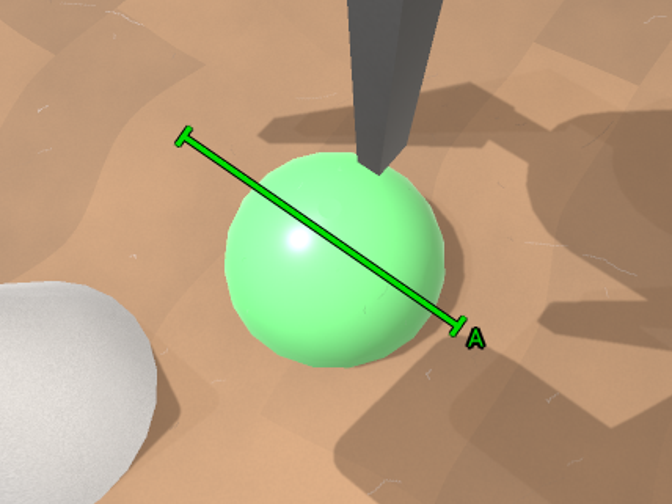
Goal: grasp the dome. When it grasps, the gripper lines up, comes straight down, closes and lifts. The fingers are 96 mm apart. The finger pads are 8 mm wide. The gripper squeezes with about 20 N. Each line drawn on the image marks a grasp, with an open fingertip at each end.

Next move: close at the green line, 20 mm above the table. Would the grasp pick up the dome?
No
